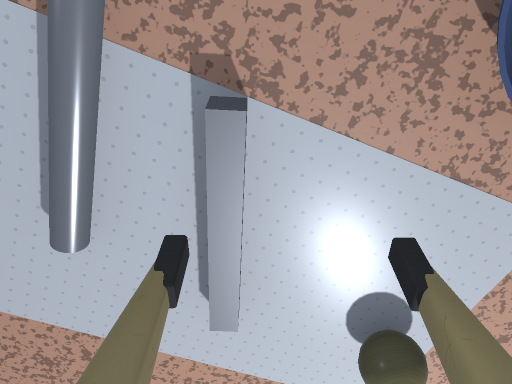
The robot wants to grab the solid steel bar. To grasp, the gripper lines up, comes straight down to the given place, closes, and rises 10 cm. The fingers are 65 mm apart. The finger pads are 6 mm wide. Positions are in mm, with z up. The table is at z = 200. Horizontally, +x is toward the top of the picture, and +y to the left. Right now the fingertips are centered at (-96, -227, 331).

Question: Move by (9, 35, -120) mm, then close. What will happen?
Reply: It swings in the fingers, since they grip too far from its center of mass.

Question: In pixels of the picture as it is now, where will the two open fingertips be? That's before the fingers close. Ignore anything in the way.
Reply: (161, 102) and (272, 103)

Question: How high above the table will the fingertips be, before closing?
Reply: 10 mm
